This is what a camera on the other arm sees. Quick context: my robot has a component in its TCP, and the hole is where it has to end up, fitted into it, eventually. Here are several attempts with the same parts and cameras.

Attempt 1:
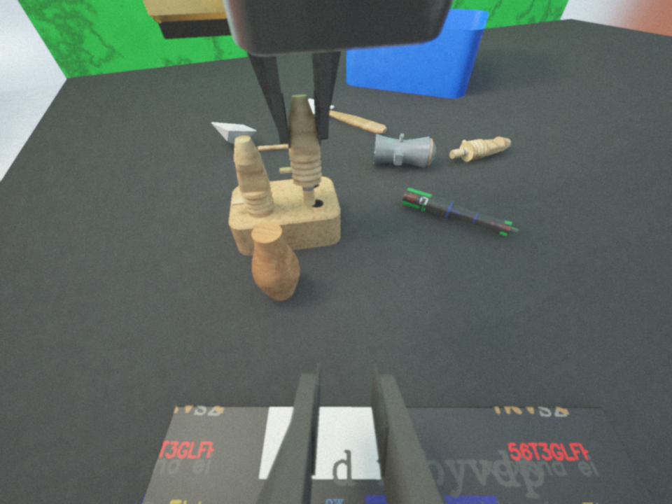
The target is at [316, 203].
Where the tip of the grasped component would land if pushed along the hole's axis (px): [309, 204]
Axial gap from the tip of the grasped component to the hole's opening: 1 mm

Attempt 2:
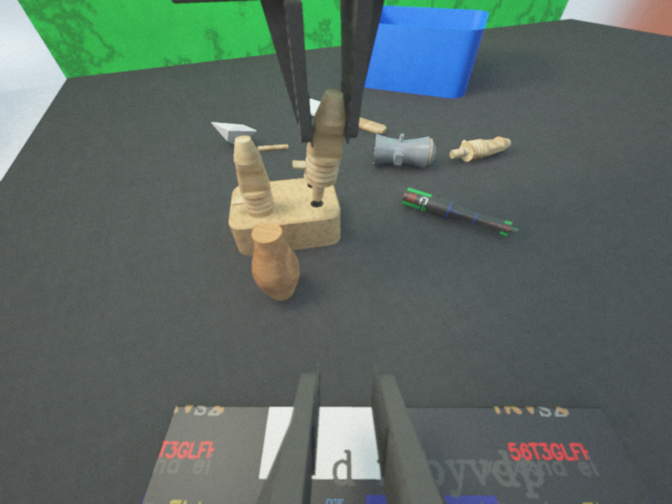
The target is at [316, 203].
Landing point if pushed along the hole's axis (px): [318, 211]
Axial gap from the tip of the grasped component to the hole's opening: 11 mm

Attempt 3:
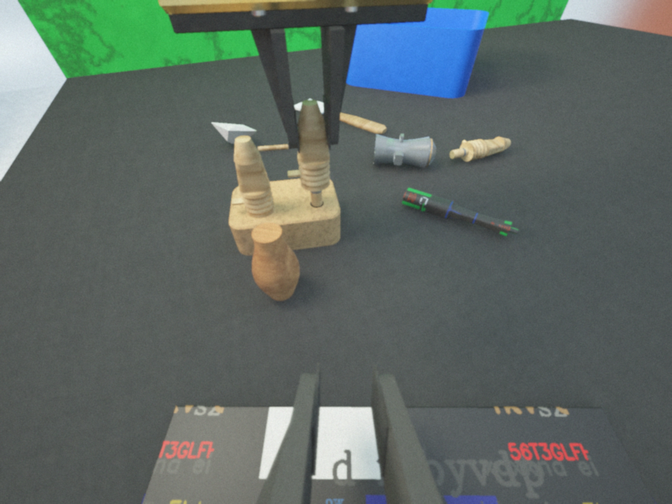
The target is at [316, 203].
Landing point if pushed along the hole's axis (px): [316, 203]
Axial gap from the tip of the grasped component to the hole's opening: 0 mm
